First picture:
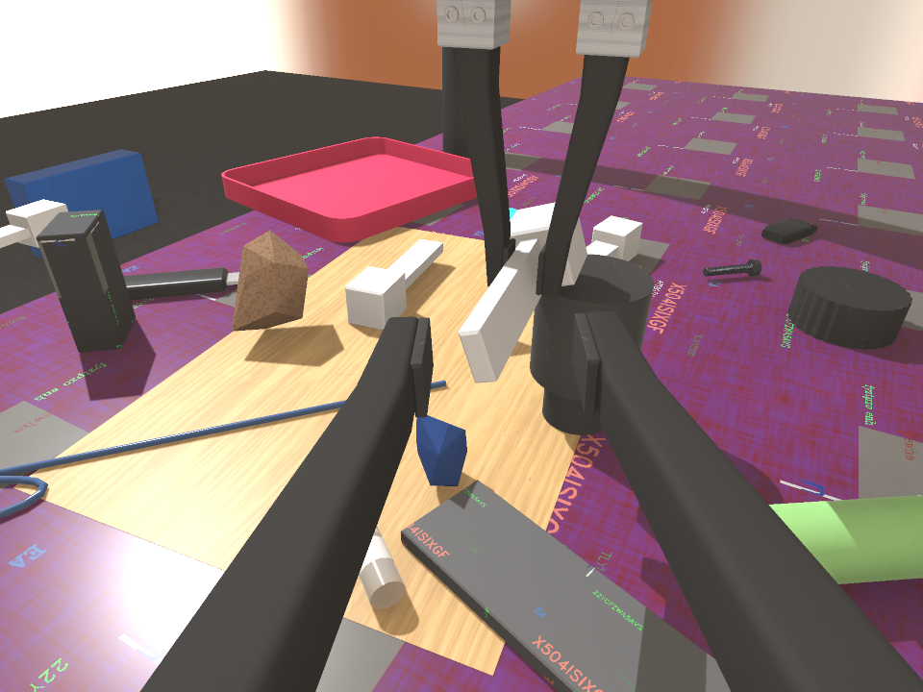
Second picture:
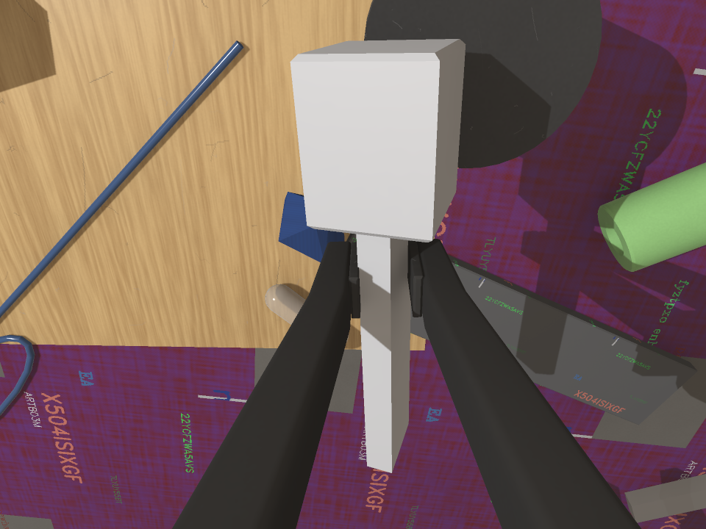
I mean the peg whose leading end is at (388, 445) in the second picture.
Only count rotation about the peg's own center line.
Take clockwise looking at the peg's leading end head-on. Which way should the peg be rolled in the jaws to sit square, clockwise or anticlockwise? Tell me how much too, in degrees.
19° clockwise
